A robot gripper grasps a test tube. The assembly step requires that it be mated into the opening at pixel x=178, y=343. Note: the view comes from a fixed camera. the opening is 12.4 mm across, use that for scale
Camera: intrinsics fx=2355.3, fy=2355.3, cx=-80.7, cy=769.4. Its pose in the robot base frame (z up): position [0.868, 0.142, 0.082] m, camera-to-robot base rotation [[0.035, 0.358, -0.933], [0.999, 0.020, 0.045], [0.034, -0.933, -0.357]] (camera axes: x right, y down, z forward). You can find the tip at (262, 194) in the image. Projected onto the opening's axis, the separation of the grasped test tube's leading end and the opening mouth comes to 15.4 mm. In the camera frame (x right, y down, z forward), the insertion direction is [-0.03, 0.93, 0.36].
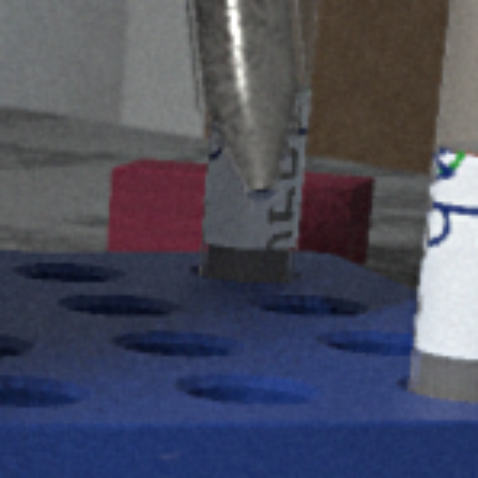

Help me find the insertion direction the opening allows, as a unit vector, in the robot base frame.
[0.00, 0.00, -1.00]

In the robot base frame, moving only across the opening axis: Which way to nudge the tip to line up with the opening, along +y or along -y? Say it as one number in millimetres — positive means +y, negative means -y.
-8.4

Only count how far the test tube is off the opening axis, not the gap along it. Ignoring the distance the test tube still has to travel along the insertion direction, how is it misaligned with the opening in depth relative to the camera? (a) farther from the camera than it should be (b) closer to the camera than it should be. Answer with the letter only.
a

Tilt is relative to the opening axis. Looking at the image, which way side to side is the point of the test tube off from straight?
Right

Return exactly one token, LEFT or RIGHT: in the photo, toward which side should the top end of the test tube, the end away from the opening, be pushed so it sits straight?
RIGHT

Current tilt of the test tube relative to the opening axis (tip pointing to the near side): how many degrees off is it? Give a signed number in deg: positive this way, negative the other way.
31

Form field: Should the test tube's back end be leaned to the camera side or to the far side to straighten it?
The back end should be leaned 31° to the camera side.

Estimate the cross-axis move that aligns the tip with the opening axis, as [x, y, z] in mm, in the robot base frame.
[4.0, -8.4, 0.0]

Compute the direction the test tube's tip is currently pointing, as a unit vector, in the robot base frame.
[0.53, 0.08, -0.85]
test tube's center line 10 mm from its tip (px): (252, 107)
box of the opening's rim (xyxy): [120, 332, 236, 354]
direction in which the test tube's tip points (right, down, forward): [0.07, 0.98, -0.18]
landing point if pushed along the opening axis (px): (250, 338)
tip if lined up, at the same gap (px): (189, 196)
